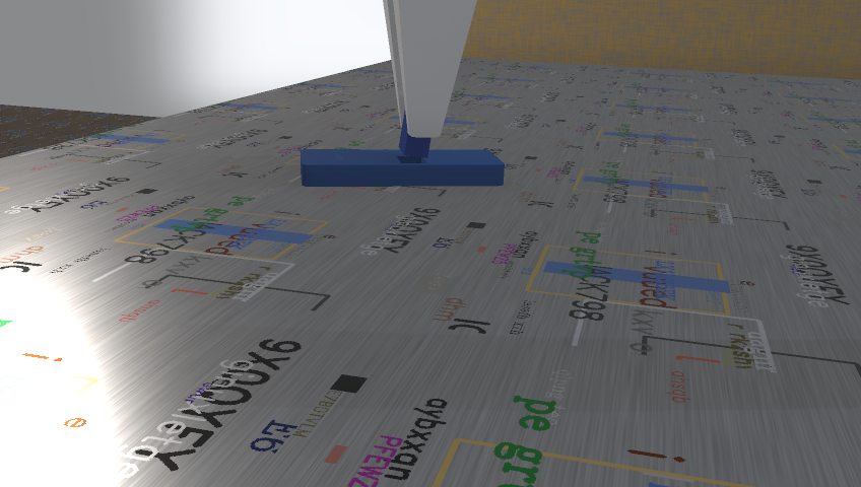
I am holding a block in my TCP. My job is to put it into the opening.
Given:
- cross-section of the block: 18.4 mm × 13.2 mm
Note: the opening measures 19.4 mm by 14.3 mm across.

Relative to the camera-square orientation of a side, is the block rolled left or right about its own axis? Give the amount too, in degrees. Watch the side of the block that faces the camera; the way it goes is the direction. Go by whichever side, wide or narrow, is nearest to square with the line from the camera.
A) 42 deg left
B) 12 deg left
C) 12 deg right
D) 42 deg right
C
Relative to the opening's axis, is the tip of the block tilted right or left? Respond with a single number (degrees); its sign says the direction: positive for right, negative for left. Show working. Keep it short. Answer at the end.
Tip at [412, 152]
10 mm back along its center line: [415, 135]
If it were straight, that would be at [413, 134]
The difference has a component of 2.5 px right
At about 1.82 px/mm, that's 2.5 / 1.82 = 1.4 mm
Its top leans asin(1.4 / 10) = 8° that way, so its tip points left
=> -8
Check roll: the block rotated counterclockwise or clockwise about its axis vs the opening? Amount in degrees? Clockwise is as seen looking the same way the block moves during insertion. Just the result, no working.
2 deg counterclockwise
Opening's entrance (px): [411, 159]
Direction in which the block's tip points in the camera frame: [-0.17, 0.93, 0.31]
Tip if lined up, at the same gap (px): [411, 152]
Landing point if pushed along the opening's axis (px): [412, 159]
